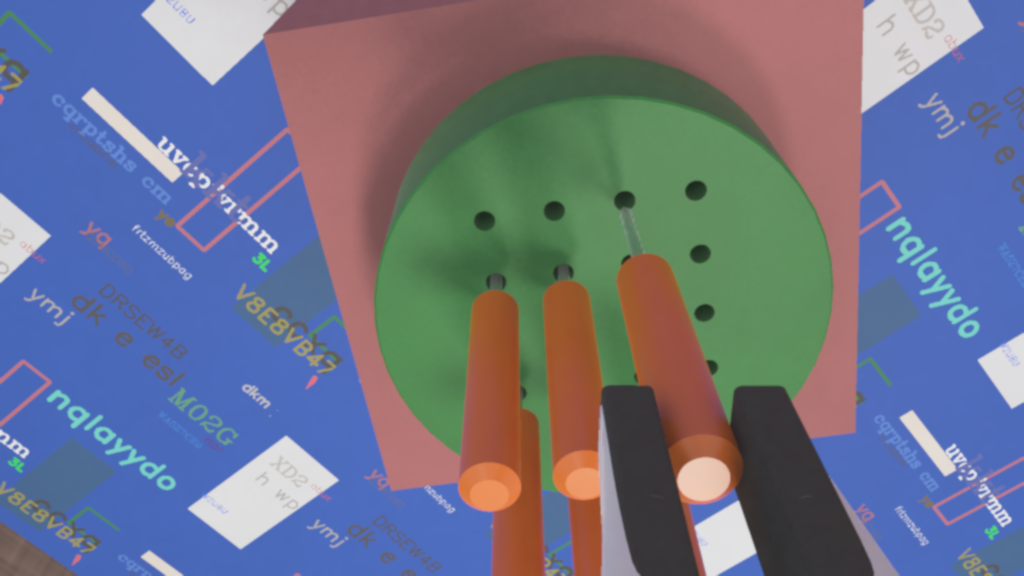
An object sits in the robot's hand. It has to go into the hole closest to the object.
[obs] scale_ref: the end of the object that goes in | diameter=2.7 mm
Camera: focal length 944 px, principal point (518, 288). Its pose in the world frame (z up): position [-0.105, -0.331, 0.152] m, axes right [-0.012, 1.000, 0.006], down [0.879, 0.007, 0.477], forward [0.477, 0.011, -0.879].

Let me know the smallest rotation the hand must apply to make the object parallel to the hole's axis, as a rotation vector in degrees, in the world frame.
[-1, 4, 0]

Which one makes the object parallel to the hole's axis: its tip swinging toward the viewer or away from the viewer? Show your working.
If it were straight, the object would be seen about 24° from end-on
It's seen about 20° from end-on
Its rear end leans 24 - 20 = 4° toward the viewer, so its tip points away from the viewer
Answer: toward

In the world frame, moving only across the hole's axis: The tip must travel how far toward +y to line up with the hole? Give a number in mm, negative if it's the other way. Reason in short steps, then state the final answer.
Move to the right ≈ 0.6 mm, along [-0.29, 0.96, 0.00]
Move away from the viewer ≈ 0.2 mm, along [0.96, 0.29, 0.00]
y: 0.6 × 0.96 + 0.2 × 0.29 = 0.6 mm
Answer: 0.6

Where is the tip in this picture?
(623, 207)

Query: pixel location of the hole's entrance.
(624, 200)

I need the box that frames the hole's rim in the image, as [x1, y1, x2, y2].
[613, 190, 635, 210]

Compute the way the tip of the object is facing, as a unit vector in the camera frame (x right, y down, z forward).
[0.00, -0.41, 0.91]

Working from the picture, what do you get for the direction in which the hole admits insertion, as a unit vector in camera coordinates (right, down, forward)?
[-0.01, -0.48, 0.88]

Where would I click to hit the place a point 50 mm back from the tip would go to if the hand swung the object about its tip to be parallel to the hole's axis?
(653, 323)

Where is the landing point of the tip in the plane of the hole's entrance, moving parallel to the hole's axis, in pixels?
(622, 200)

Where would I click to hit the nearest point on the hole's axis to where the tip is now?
(626, 207)
